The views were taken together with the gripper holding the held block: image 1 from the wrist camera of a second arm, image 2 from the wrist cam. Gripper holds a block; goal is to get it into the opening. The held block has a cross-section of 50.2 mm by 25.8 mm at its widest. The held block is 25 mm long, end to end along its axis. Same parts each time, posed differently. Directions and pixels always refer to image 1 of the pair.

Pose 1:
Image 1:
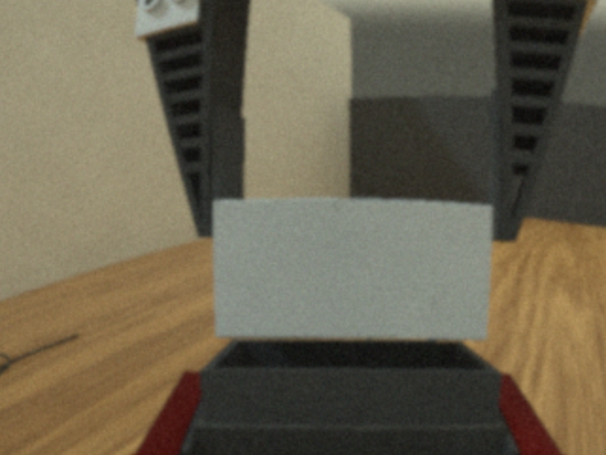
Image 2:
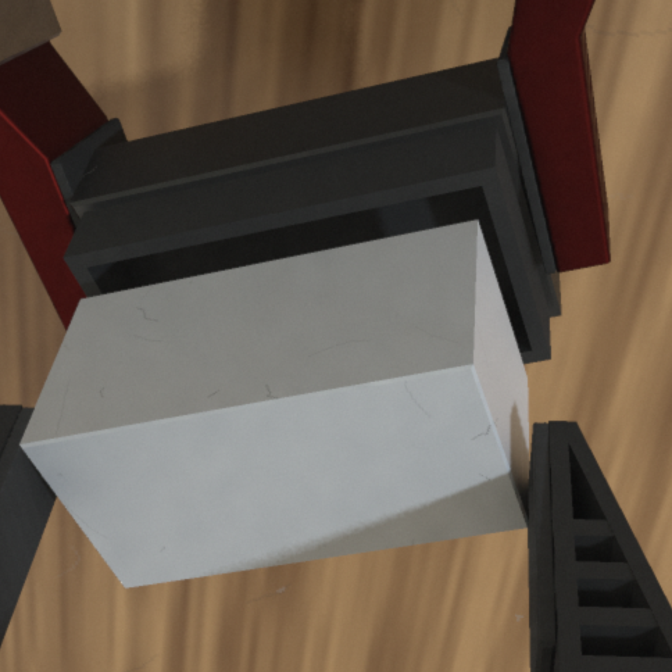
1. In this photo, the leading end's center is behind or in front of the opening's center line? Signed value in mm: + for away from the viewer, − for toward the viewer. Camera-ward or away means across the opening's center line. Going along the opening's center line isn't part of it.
0
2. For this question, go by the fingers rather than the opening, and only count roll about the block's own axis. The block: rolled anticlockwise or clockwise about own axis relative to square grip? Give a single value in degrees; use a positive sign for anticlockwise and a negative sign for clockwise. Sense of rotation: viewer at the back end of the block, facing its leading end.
16

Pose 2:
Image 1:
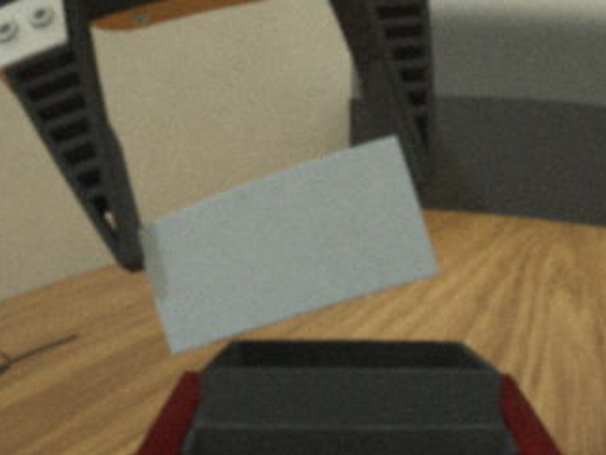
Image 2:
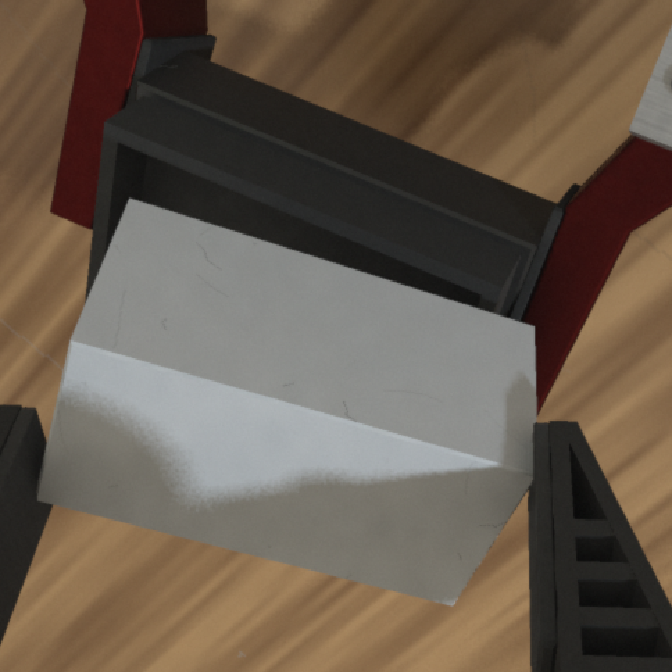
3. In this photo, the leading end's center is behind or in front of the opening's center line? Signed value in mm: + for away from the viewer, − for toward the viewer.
-4
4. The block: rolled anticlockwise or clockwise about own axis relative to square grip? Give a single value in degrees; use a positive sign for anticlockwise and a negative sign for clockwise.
-20

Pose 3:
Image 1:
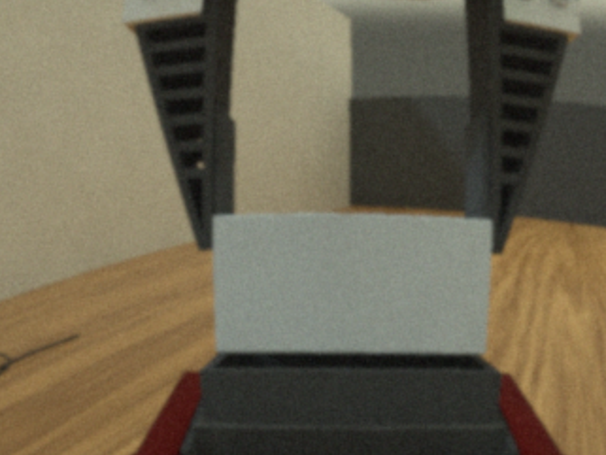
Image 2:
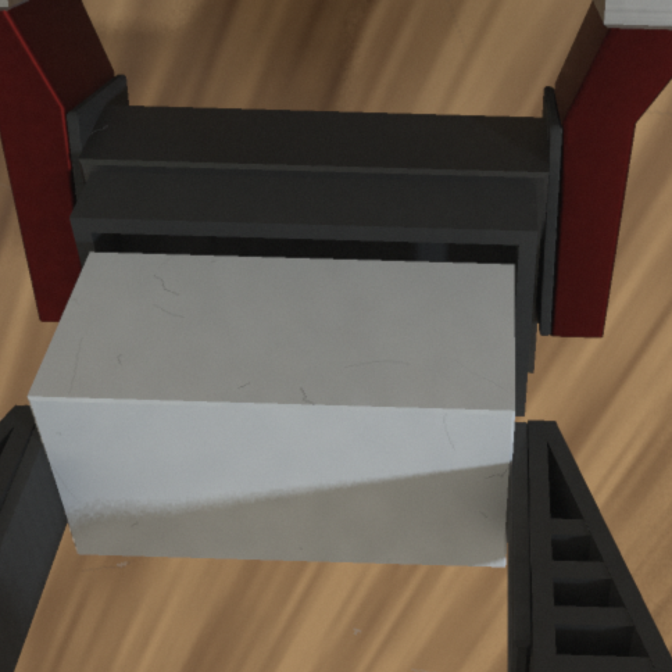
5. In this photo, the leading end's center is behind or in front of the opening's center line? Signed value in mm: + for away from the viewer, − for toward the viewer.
0
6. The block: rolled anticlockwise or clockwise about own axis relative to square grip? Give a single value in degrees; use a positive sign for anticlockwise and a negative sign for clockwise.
0

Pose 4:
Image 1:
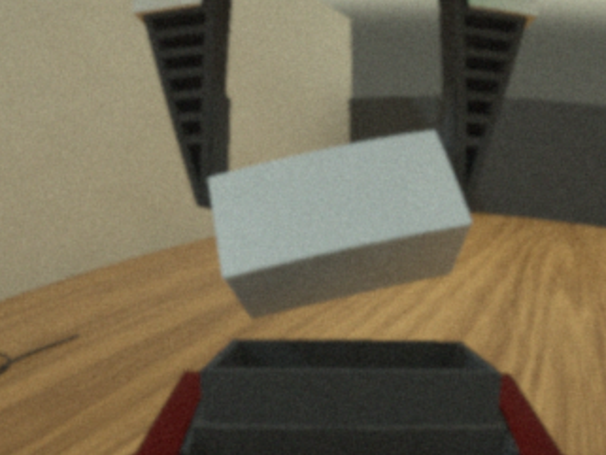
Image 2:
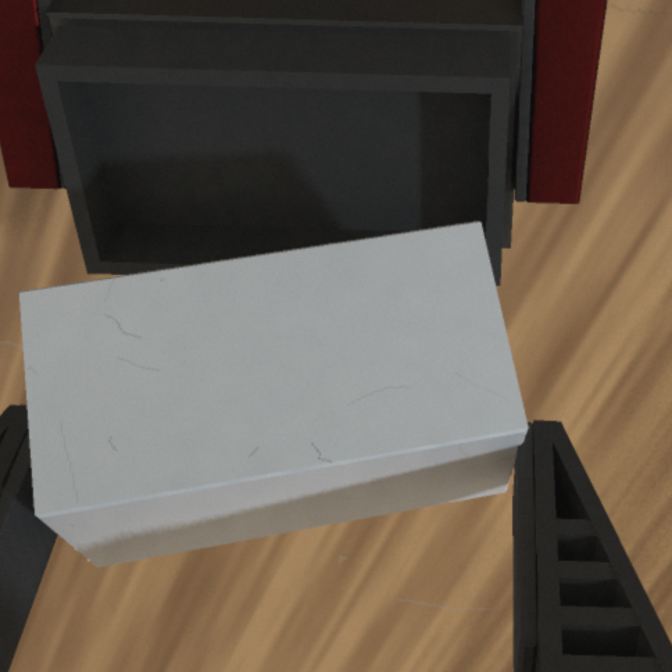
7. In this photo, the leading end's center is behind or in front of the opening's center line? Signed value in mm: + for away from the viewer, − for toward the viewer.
6
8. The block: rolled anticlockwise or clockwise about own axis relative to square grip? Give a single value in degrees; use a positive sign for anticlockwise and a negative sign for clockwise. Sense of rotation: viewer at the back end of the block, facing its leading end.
-3
